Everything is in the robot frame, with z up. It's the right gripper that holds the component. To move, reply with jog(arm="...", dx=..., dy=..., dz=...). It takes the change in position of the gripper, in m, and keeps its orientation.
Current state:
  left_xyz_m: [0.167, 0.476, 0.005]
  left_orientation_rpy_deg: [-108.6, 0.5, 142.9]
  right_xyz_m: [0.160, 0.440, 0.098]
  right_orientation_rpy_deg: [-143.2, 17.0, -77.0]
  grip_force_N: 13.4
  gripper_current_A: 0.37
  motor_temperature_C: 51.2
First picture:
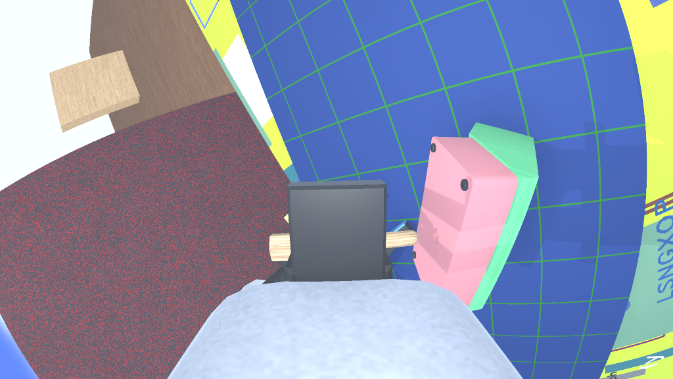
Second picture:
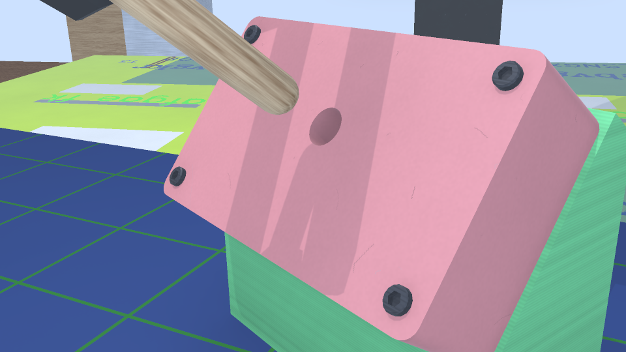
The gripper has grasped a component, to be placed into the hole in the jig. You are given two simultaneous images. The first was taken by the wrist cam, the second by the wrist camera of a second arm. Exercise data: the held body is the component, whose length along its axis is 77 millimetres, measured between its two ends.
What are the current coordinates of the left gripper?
[0.167, 0.476, 0.005]

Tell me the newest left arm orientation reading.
[-108.6, 0.5, 142.9]
